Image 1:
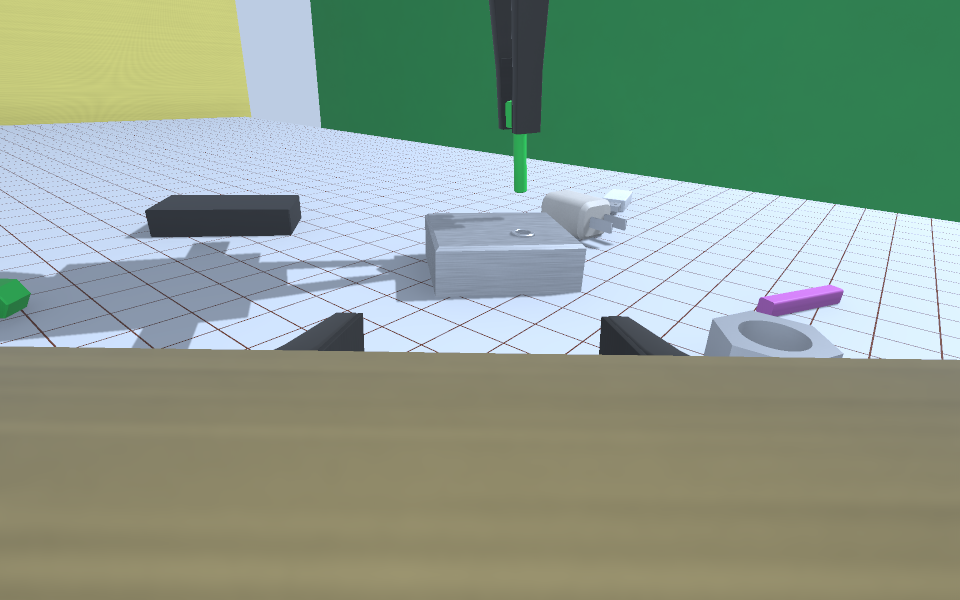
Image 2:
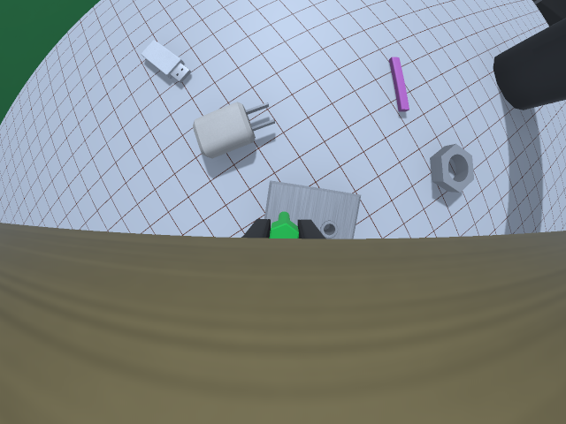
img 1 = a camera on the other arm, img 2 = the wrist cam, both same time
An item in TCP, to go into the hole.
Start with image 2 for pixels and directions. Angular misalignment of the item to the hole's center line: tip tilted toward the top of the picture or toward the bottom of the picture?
up

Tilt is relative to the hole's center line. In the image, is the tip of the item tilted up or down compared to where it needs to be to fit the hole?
up

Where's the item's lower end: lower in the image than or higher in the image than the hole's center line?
higher

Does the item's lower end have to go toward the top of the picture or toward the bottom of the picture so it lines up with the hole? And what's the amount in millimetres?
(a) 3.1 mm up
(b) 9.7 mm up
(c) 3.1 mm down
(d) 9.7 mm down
d
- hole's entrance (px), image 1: [522, 231]
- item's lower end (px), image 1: [520, 191]
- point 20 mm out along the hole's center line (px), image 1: [525, 187]
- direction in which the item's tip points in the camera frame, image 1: [0.04, 0.90, 0.44]
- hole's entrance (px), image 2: [329, 229]
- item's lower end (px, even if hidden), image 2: [284, 216]
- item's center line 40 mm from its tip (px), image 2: [283, 237]
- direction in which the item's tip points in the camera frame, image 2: [0.01, -0.20, 0.98]
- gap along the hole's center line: 12.1 mm
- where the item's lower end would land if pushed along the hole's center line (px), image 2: [284, 214]
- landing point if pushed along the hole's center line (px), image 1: [518, 215]
